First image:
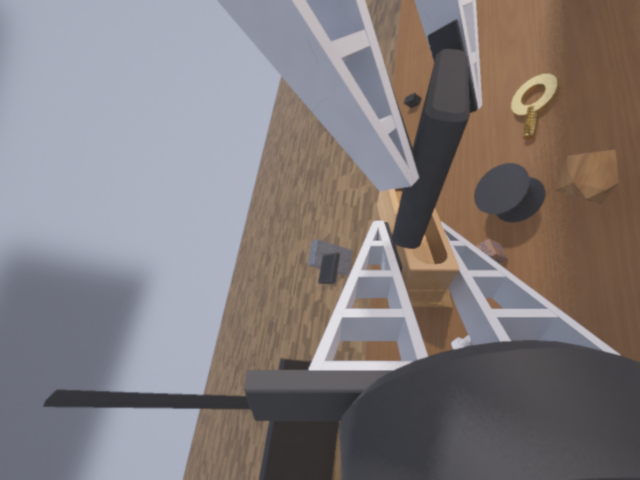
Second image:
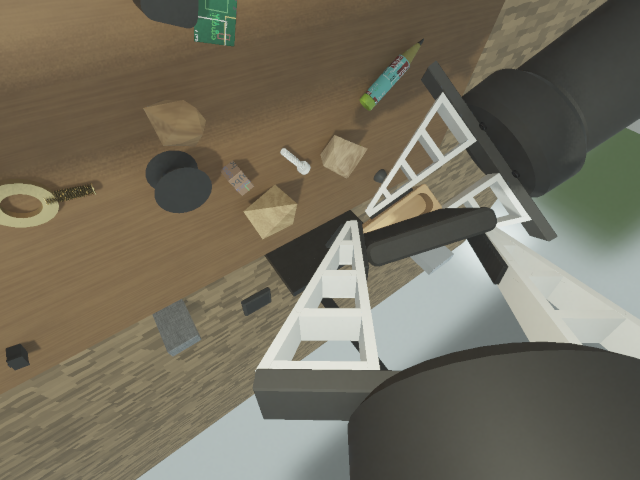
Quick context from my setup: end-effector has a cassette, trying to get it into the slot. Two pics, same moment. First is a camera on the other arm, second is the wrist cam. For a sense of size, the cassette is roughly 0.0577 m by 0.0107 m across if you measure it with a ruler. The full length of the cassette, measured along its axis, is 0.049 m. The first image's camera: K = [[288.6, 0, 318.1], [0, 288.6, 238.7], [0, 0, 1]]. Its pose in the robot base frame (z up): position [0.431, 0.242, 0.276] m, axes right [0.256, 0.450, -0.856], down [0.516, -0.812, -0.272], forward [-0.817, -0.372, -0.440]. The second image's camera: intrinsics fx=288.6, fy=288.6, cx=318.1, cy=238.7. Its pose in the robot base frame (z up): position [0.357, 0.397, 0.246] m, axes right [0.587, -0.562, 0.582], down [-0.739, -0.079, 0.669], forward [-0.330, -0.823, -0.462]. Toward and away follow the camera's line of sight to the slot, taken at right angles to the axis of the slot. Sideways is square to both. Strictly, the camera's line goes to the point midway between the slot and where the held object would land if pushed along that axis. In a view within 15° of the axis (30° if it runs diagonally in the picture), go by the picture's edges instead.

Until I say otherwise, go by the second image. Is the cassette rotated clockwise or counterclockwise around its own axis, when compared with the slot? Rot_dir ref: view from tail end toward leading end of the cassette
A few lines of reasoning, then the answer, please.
Across its leading end, its midline runs from (399, 224) to (403, 236)
Matched to the slot, that would run from (397, 225) to (405, 235)
So it's rolled about 19° clockwise
Final answer: Clockwise
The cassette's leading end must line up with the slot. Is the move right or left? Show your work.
Leading end at (401, 230), slot at (390, 227)
Gap along the axis ≈ 7.9 mm
Pushed straight in, it lands at (398, 229)
Its miss has a component of 7.5 px right
Scale that way ≈ 1.61 px/mm
Offset = 7.5 / 1.61 = 4.7 mm
Final answer: Left
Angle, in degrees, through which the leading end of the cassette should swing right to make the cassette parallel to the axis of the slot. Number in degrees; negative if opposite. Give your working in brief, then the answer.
Leading end at (401, 230)
30 mm back along its center line: (417, 234)
If it were straight, that would be at (417, 233)
The difference has a component of 0.1 px left
At about 2.03 px/mm, that's 0.1 / 2.03 = 0.0 mm
Its tail end leans asin(0.0 / 30) = 0° that way
Final answer: 0
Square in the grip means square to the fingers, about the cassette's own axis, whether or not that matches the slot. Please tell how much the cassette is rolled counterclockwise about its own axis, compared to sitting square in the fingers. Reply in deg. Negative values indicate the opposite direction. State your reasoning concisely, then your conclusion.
Across its leading end, its midline runs from (399, 224) to (403, 236)
Square in the fingers, that would run from (401, 223) to (401, 236)
So it's rolled about 18° counterclockwise
Final answer: +18
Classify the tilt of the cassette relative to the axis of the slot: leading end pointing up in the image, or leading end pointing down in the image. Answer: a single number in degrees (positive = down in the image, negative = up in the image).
0
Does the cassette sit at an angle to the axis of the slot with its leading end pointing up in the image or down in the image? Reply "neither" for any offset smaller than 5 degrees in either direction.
neither
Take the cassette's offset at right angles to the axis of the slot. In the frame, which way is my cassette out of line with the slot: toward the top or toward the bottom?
bottom
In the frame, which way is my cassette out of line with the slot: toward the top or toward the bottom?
bottom
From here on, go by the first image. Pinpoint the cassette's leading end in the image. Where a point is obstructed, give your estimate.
(412, 201)
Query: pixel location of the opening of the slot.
(415, 210)
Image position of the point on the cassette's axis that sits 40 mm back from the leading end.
(441, 106)
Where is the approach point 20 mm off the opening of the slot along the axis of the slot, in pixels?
(428, 173)
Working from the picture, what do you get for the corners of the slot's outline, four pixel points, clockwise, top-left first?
(389, 172), (415, 172), (451, 264), (415, 264)
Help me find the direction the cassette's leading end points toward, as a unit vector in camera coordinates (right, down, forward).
[0.01, 0.68, 0.73]
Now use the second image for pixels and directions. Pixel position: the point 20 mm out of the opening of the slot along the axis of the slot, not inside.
(398, 229)
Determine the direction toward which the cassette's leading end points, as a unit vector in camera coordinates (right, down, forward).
[0.02, -0.09, 1.00]
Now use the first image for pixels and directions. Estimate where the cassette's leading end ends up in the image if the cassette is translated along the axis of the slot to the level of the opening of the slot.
(408, 215)
